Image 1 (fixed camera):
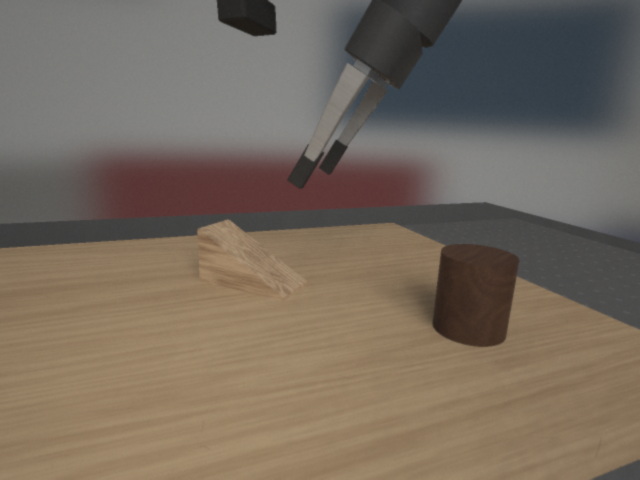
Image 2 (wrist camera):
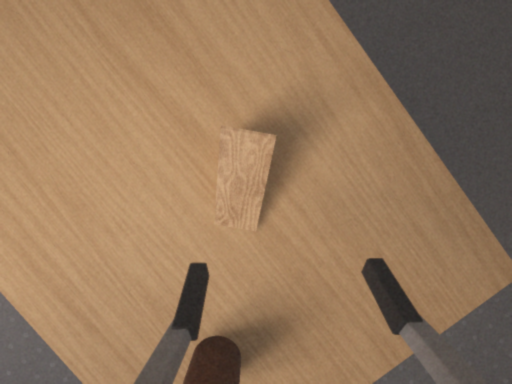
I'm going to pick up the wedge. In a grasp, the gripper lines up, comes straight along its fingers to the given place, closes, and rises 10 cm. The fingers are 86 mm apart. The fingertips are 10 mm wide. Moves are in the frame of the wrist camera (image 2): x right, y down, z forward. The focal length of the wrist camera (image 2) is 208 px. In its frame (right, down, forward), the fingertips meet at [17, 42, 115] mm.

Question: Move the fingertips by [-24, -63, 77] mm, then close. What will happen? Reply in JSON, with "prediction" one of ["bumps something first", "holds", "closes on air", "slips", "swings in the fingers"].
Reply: {"prediction": "holds"}

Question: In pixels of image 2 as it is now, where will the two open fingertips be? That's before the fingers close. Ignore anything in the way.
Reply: [201, 169] and [294, 167]
